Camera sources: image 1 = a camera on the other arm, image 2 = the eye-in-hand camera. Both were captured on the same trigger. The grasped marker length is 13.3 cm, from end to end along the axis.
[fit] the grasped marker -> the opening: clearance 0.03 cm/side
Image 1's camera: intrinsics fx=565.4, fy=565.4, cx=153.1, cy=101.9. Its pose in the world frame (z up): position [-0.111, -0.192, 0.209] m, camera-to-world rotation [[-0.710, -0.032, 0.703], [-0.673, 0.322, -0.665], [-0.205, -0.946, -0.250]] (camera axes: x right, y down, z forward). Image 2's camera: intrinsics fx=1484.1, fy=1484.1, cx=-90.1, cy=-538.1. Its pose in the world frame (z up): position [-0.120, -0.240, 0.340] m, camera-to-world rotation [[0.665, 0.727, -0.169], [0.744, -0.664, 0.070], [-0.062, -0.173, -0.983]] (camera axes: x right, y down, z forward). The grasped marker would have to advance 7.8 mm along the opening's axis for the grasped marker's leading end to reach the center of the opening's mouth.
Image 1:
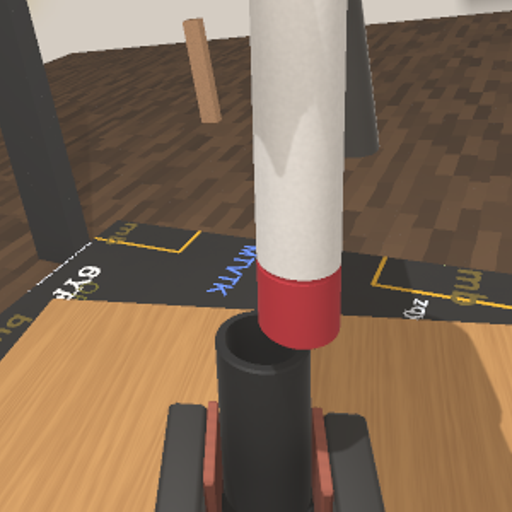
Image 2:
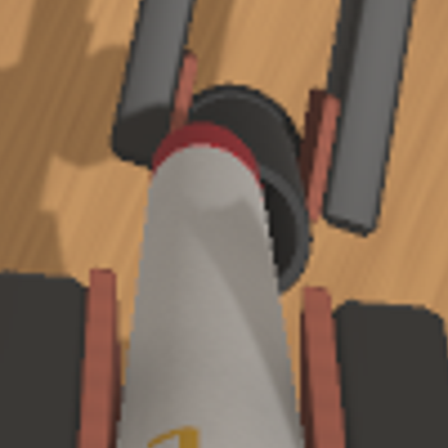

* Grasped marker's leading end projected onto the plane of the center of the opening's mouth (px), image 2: (204, 162)
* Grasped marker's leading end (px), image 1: (298, 326)
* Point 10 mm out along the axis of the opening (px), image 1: (260, 290)
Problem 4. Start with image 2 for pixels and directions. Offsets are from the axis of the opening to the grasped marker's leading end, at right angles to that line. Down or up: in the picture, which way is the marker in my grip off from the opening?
up
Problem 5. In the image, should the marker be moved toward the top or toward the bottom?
Bottom
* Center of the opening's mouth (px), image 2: (242, 230)
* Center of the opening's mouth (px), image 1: (261, 338)
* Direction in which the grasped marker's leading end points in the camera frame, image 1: [0.08, 0.95, 0.29]
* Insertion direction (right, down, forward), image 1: [0.08, 0.96, 0.26]
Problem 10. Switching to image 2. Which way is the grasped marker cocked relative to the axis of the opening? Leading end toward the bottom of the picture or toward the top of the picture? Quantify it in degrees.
2° down
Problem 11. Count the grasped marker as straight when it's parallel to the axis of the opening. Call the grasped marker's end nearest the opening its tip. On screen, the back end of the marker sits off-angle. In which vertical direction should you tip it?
Down
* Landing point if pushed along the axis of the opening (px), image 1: (299, 365)
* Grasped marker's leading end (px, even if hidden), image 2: (205, 178)
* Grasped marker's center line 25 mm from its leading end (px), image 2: (206, 236)
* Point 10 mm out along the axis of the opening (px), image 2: (244, 256)
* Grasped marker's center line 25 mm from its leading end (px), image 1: (297, 189)
